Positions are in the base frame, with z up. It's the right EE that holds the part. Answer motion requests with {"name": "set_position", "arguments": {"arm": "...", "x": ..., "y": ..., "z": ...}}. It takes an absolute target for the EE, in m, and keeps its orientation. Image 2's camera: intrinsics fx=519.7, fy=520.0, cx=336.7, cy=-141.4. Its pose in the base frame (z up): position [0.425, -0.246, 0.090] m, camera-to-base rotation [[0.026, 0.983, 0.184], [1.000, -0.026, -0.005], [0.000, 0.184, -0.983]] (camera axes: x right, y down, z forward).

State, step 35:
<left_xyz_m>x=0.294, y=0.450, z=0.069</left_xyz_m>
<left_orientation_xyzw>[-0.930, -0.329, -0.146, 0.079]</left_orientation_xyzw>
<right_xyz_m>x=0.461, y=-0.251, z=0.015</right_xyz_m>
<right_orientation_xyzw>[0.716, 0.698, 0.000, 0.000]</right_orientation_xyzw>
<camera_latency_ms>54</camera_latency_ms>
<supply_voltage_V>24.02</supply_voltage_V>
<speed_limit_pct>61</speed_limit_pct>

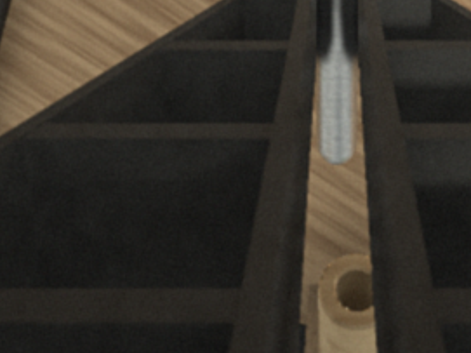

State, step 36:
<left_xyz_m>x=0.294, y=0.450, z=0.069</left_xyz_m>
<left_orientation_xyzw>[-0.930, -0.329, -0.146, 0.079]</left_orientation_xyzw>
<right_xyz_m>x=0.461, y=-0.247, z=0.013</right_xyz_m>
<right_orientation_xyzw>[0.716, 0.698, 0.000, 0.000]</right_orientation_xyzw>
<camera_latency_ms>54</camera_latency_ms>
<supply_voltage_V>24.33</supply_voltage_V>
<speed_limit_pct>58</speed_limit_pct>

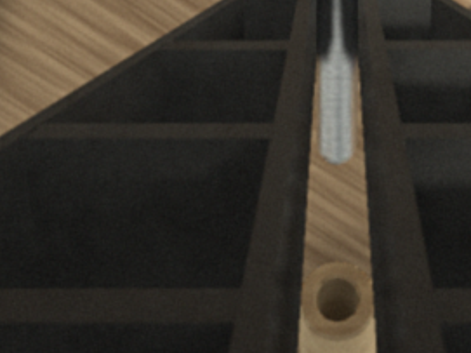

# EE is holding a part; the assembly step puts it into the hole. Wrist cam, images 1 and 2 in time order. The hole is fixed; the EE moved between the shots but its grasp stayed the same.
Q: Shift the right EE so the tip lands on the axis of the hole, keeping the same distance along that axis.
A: {"name": "set_position", "arguments": {"arm": "right", "x": 0.461, "y": -0.247, "z": 0.013}}
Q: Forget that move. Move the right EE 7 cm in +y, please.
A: {"name": "set_position", "arguments": {"arm": "right", "x": 0.461, "y": -0.177, "z": 0.013}}
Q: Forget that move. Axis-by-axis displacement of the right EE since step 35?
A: x=0.000, y=0.004, z=-0.002
